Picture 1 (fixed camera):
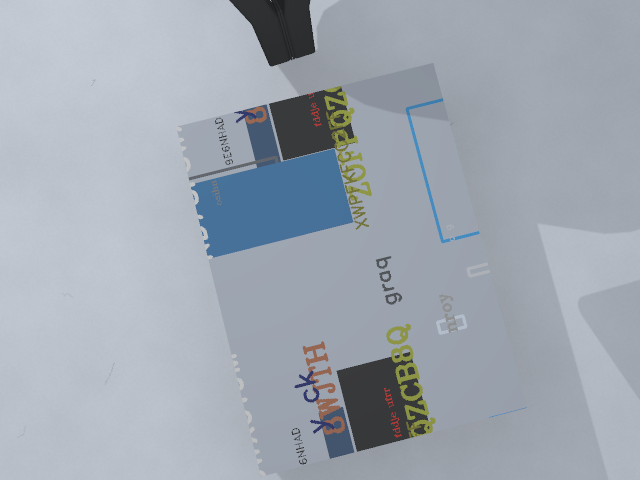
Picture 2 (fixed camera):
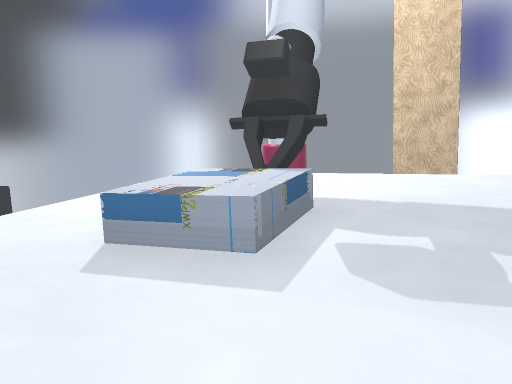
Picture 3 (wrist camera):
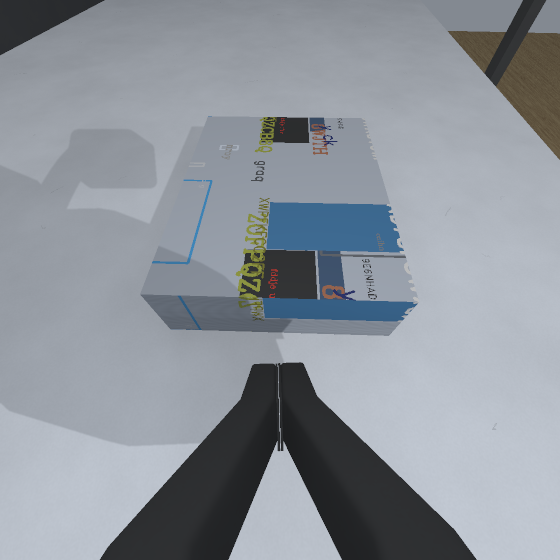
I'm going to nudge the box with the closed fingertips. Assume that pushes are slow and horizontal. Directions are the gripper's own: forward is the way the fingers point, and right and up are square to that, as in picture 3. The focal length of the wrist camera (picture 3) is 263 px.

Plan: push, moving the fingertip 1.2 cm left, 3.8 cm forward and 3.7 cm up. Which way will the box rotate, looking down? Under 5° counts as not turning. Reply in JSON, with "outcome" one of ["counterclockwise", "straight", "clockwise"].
{"outcome": "clockwise"}
